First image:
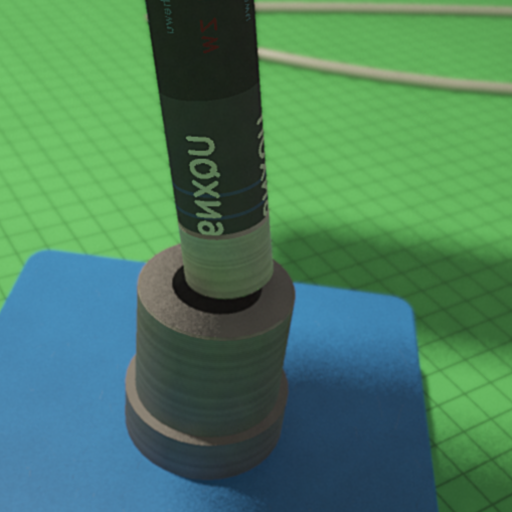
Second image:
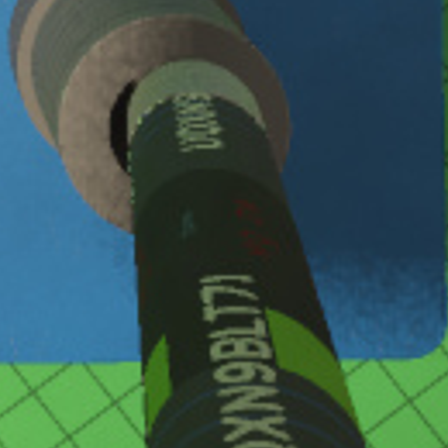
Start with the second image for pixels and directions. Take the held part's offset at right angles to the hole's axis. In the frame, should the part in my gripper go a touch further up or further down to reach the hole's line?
down
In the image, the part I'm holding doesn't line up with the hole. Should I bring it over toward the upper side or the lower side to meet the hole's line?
lower
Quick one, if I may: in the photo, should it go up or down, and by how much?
Down, 1.6 mm
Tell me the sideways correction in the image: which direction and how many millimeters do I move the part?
Left, 2.0 mm
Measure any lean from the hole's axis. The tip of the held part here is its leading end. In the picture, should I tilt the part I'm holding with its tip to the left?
Yes
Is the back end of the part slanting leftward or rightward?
It slants leftward.
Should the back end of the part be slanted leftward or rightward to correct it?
It should be slanted rightward.
